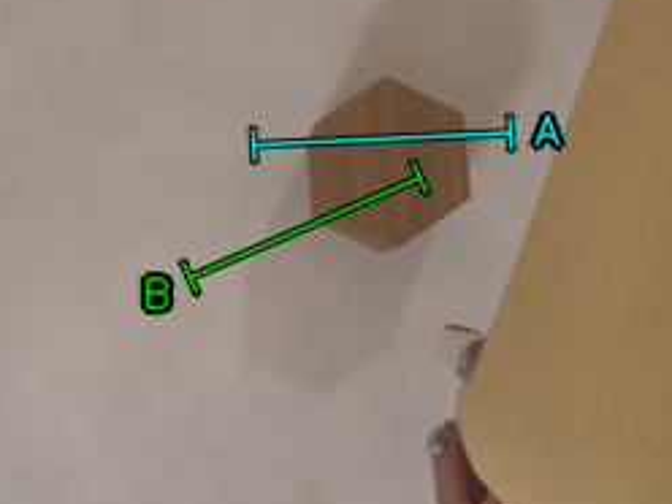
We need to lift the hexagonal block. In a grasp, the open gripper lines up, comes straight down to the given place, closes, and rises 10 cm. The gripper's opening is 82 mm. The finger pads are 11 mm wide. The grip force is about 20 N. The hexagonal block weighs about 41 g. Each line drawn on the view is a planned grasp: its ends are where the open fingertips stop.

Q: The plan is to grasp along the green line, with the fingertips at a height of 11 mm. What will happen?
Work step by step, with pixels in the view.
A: Open fingertips: (189, 277) and (419, 177)
Way in: a finger hits the hexagonal block at (431, 148).
Answer: A finger hits the hexagonal block on the way in.
